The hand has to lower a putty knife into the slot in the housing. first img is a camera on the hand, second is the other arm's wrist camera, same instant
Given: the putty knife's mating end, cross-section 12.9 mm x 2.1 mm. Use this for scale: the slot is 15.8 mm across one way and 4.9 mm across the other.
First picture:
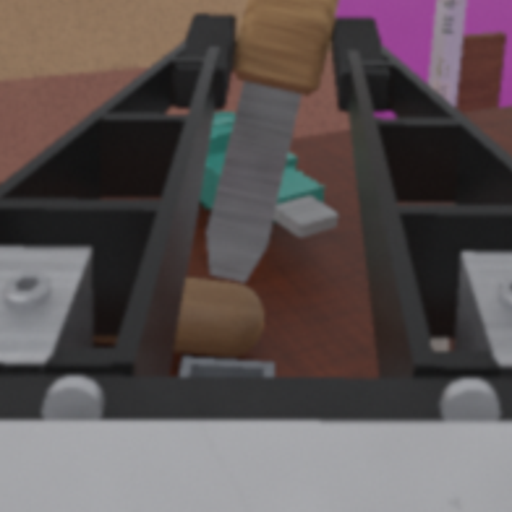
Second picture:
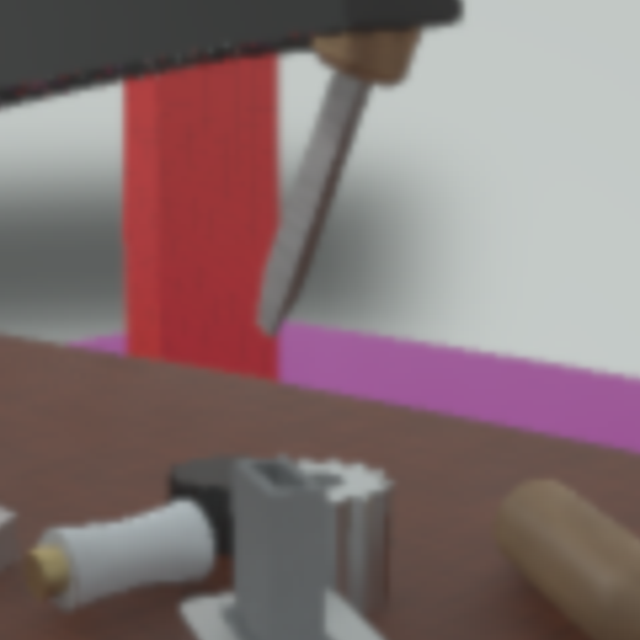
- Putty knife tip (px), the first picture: (227, 277)
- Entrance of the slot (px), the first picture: (227, 373)
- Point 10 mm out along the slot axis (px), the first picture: (230, 329)
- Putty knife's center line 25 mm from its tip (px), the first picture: (256, 156)
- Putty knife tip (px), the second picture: (266, 329)
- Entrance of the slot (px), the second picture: (278, 474)
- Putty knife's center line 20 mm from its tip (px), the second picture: (308, 204)
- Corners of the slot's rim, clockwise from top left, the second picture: (248, 463), (278, 460), (309, 486), (277, 489)
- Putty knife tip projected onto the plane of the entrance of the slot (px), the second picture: (266, 472)
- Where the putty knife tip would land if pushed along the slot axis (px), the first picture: (219, 377)

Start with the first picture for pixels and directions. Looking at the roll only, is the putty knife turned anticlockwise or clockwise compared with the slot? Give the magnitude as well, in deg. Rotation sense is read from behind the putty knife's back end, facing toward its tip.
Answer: 1° clockwise

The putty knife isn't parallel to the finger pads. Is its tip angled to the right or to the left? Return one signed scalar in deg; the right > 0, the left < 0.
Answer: -12

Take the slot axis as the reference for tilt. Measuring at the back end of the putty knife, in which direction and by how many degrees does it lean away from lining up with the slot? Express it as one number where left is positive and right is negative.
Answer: -9°

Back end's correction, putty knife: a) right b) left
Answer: b

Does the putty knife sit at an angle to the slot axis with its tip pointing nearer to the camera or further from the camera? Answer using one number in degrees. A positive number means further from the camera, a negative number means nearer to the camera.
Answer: -16

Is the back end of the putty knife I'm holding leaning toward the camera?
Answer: No.

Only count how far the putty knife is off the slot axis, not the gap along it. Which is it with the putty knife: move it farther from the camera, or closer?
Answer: Move it farther from the camera, 1.4 mm.

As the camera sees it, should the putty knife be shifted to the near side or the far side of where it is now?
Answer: the far side

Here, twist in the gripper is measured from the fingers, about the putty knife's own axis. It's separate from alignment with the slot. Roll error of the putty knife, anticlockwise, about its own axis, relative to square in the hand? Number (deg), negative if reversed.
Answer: 1

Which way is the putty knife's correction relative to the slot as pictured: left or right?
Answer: Right

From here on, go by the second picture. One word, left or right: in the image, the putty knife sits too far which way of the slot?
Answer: left
